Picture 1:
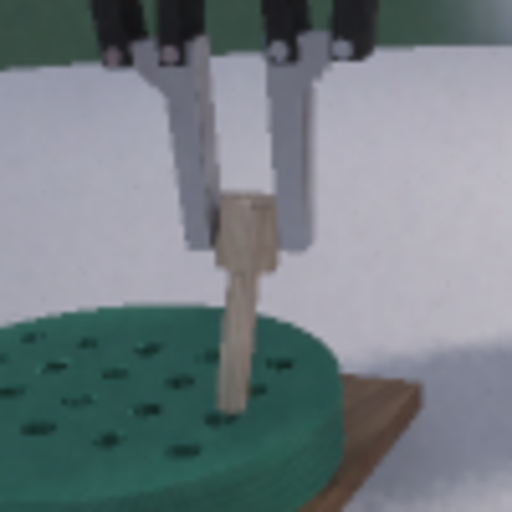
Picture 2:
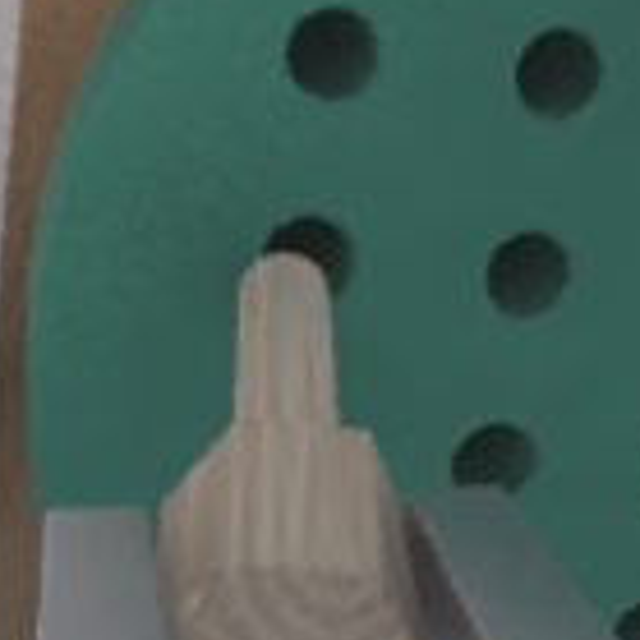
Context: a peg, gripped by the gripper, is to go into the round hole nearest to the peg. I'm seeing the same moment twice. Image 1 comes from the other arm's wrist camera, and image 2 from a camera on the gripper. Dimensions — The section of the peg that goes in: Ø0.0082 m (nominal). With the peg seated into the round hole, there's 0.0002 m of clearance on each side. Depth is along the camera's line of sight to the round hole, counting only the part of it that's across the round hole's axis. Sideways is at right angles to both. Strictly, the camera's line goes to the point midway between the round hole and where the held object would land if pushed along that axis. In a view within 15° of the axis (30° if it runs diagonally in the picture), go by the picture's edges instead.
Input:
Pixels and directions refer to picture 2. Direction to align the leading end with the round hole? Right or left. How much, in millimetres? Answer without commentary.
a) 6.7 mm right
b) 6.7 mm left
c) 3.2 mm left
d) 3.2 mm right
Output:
d
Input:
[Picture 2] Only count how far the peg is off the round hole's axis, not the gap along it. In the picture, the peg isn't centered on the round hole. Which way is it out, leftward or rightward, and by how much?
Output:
Leftward, 3.2 mm
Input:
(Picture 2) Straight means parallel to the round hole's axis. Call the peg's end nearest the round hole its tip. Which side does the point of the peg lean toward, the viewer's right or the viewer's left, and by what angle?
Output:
The viewer's right, 10°
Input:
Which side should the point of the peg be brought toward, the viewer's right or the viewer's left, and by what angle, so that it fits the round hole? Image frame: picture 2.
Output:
The viewer's left, 10°
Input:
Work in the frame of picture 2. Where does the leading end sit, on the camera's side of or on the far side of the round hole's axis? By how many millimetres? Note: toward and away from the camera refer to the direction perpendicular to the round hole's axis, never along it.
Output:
far side, 0.5 mm
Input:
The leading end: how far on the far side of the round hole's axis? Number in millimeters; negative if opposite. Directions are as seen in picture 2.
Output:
0.5
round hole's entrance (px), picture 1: (219, 418)
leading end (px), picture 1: (230, 409)
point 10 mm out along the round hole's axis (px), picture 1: (215, 383)
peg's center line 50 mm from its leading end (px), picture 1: (249, 223)
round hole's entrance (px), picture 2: (307, 262)
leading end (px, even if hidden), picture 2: (283, 290)
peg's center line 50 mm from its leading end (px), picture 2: (287, 603)
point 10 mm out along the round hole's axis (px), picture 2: (327, 296)
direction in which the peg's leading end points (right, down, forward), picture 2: [0.17, -0.29, 0.94]
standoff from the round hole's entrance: 2.0 mm
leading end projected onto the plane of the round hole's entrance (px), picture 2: (279, 284)
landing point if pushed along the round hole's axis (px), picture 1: (231, 416)
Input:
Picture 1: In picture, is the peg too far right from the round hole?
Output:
Yes
